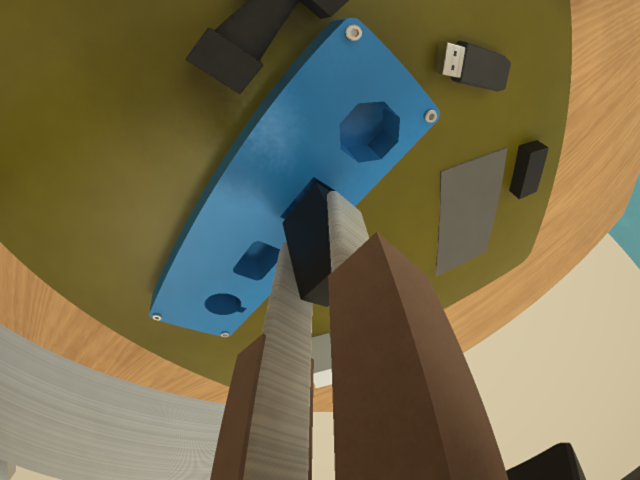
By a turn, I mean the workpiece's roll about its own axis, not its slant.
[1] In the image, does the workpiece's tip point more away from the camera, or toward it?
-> Away
